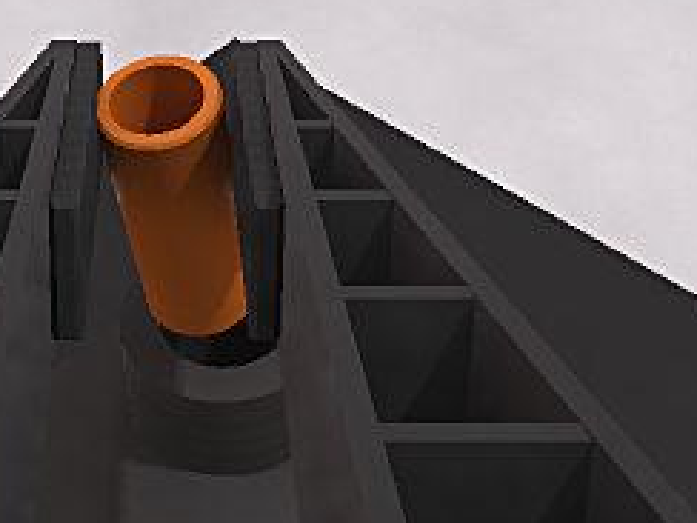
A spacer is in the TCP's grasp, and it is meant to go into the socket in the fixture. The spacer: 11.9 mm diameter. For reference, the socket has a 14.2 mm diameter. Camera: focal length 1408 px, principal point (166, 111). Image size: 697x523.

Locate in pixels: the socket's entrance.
(224, 315)
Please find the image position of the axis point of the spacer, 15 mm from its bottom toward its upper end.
(180, 199)
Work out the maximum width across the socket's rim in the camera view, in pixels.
130
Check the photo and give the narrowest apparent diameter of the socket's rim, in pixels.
100
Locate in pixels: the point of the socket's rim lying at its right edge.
(289, 311)
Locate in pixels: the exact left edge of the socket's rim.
(159, 320)
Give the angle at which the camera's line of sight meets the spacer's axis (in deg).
37
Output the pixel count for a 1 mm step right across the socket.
9.2
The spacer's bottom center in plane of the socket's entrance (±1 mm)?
No
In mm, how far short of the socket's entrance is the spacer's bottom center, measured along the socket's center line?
5.1 mm
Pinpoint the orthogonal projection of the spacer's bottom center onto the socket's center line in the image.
(221, 284)
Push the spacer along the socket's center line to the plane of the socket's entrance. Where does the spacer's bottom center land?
(204, 320)
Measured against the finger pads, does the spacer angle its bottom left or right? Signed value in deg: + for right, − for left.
9
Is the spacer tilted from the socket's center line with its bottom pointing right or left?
Right
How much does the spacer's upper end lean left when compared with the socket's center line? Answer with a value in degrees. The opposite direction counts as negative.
5
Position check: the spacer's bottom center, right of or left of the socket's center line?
Left
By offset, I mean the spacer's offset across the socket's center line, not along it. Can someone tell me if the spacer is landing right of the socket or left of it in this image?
It's landing left of it.
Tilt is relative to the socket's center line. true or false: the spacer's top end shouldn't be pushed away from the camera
false
